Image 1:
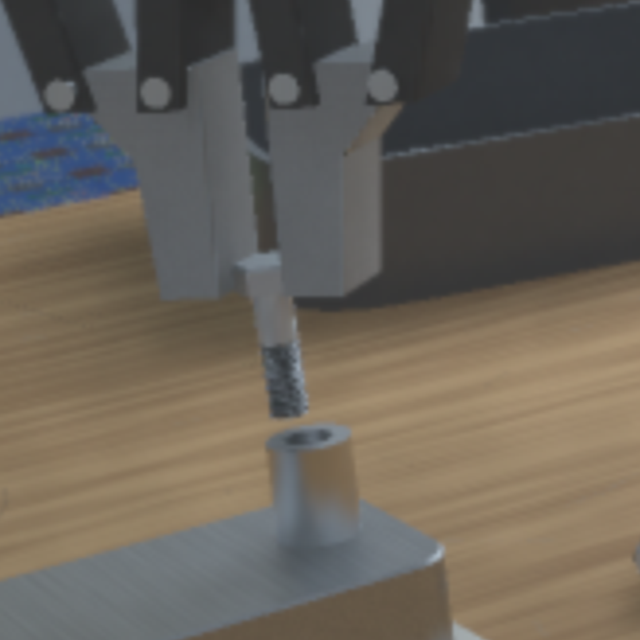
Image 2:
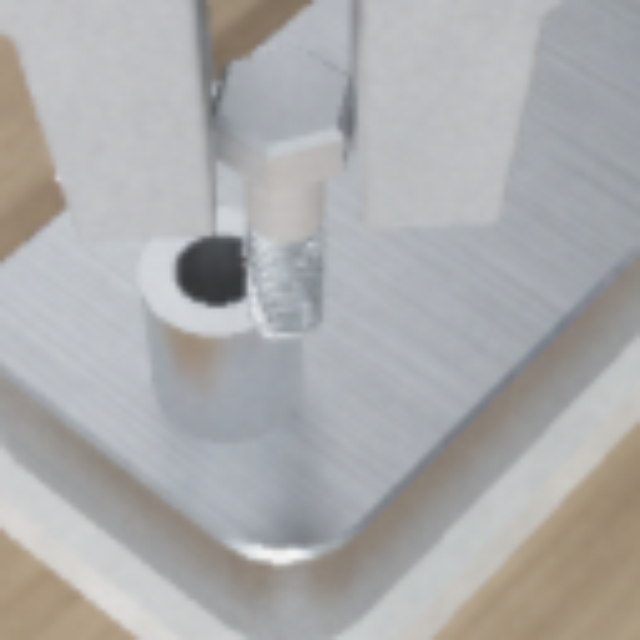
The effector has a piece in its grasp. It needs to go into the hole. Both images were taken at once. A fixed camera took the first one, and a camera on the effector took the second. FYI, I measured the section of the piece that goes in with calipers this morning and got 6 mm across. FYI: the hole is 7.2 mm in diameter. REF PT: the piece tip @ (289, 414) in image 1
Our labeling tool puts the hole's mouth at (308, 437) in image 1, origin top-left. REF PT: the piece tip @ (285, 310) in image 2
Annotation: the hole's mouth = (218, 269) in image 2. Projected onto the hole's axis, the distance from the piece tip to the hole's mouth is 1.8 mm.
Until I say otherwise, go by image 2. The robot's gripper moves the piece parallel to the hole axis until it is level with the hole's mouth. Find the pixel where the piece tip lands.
(286, 324)
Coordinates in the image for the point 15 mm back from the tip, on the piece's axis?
(284, 182)
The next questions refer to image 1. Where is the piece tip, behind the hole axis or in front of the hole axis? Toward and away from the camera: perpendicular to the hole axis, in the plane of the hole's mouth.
Behind
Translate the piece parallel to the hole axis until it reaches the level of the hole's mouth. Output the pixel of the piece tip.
(291, 425)
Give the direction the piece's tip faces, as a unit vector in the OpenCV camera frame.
[0.10, 0.97, 0.20]
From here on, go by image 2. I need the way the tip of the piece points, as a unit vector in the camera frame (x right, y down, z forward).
[0.01, 0.61, 0.79]
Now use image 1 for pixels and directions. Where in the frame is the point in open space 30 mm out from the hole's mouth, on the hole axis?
(285, 243)
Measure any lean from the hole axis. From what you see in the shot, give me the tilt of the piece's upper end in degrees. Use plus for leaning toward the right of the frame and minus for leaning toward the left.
-2°
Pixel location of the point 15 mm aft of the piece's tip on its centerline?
(275, 318)
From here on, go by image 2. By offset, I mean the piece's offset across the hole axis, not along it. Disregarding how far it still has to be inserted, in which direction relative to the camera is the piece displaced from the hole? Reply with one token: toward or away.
toward
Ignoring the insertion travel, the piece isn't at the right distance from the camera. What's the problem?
It's too close to the camera.
